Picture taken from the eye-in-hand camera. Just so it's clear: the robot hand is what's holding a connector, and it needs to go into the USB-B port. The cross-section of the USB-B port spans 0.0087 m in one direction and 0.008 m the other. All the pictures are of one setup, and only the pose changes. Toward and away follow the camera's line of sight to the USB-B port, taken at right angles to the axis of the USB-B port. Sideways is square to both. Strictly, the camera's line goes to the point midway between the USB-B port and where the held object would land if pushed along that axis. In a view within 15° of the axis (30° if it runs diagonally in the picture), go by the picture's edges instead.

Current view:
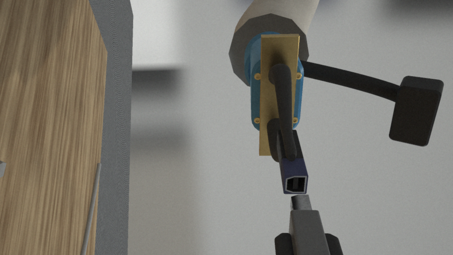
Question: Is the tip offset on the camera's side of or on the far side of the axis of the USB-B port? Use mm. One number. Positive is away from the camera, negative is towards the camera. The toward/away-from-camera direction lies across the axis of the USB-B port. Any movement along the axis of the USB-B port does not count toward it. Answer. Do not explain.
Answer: 0.0
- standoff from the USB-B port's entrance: 11.1 mm

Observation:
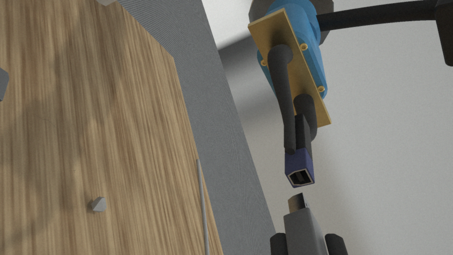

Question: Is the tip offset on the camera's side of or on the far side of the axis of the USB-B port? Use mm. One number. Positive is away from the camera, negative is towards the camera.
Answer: 0.9
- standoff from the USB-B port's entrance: 12.6 mm

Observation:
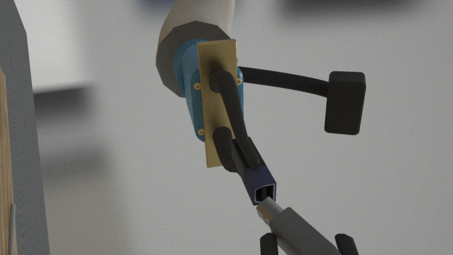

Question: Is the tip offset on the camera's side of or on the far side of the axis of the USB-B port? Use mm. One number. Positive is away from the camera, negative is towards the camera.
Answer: 1.0
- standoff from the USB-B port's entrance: 5.6 mm

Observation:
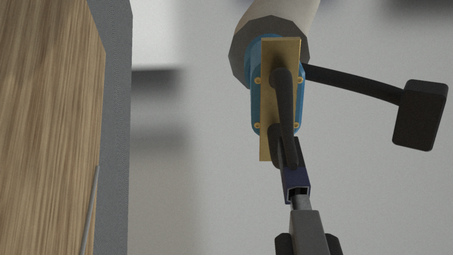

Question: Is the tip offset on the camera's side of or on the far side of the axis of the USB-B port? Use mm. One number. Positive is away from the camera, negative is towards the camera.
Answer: -0.1
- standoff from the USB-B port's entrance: 4.1 mm

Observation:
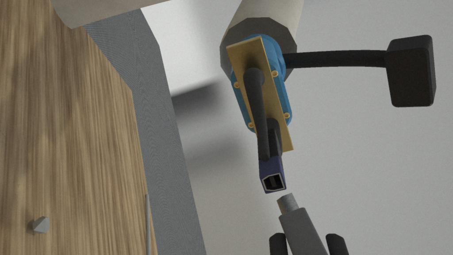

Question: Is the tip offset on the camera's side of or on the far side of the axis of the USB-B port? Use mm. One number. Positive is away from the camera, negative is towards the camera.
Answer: -2.1
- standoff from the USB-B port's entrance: 15.8 mm

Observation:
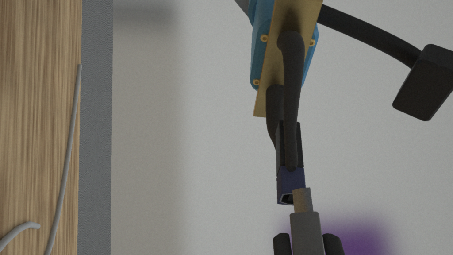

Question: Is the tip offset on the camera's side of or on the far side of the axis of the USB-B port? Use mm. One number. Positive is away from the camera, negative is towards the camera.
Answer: -6.0
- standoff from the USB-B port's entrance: 0.3 mm

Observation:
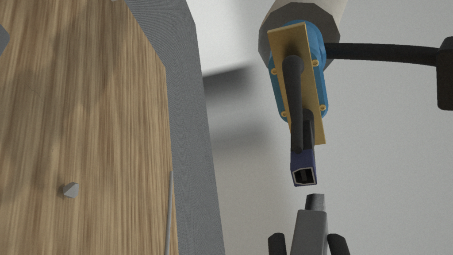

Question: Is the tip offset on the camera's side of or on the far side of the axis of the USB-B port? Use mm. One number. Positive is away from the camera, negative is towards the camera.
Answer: 1.3
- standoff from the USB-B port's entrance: 13.9 mm
